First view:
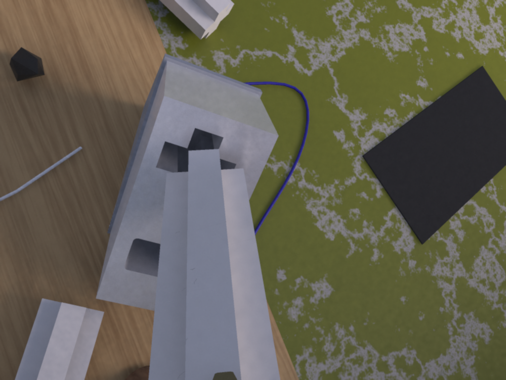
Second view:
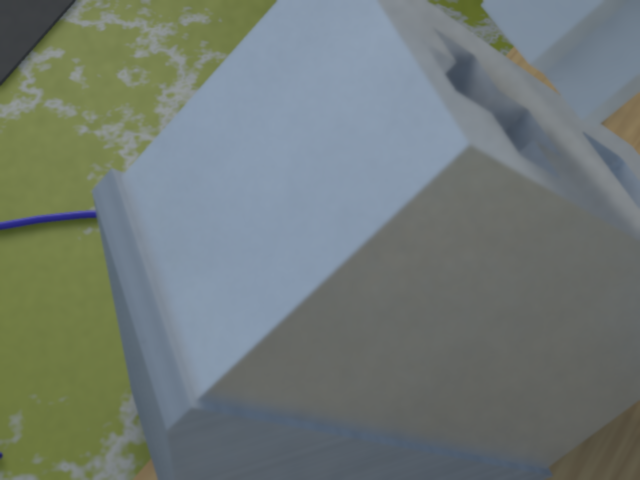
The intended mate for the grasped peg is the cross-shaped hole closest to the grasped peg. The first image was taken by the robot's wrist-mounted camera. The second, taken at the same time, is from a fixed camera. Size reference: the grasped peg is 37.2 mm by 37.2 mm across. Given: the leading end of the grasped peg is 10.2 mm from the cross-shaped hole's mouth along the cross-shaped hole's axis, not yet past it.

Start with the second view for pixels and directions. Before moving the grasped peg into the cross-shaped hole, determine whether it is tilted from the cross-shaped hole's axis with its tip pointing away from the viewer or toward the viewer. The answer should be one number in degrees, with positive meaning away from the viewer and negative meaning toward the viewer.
-4
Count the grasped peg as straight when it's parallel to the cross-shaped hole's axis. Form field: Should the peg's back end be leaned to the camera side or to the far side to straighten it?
The back end should be leaned 4° to the camera side.
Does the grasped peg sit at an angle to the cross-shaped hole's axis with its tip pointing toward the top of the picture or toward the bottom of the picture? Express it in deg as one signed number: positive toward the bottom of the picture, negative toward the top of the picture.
-3
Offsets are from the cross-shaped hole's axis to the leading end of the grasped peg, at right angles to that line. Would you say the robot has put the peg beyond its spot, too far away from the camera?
Yes
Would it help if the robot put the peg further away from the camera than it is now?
No
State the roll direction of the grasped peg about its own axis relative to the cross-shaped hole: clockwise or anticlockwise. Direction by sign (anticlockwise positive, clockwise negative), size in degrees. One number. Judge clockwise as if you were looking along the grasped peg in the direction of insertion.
24
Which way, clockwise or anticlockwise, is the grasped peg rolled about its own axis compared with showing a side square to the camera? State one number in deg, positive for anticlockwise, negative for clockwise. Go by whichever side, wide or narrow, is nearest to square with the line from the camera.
-16
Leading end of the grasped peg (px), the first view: (206, 183)
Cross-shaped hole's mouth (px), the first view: (196, 165)
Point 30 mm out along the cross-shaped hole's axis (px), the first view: (198, 193)
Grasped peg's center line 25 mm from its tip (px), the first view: (207, 212)
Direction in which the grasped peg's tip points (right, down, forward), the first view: [-0.10, -0.54, 0.83]
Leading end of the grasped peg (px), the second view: (528, 51)
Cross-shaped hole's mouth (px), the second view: (495, 101)
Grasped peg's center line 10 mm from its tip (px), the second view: (569, 15)
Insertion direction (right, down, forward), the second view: [-0.66, 0.64, 0.39]
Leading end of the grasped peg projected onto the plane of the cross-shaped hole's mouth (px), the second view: (490, 87)
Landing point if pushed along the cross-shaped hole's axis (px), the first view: (205, 174)
